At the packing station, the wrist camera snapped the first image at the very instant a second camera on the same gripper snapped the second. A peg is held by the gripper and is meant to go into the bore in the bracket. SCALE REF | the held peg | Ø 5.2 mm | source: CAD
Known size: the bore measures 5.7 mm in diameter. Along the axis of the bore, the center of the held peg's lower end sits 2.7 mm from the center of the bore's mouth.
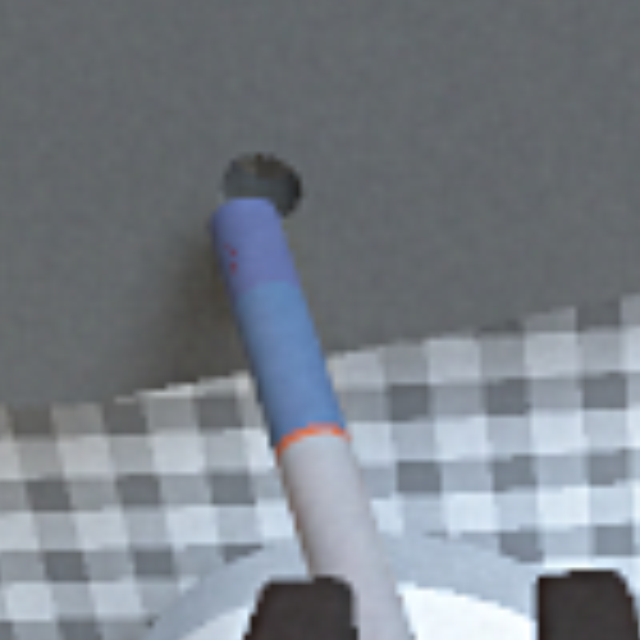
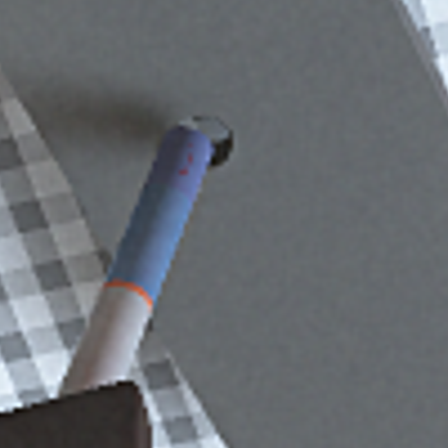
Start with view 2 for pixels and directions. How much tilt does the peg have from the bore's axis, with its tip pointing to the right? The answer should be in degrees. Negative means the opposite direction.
5

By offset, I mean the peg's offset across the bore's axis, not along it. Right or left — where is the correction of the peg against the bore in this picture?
Right

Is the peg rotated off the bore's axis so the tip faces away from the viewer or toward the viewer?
Toward

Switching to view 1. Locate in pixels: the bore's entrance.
(260, 191)

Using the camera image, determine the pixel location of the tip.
(243, 223)

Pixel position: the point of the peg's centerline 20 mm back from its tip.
(307, 433)

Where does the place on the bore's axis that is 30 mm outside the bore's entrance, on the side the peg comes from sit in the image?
(219, 441)

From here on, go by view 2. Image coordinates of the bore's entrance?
(203, 142)

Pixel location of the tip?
(187, 145)

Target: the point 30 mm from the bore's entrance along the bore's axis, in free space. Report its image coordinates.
(167, 279)

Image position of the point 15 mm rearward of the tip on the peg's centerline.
(146, 250)

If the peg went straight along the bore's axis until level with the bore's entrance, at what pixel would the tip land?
(190, 134)

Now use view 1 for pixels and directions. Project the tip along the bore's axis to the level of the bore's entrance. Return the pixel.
(246, 204)
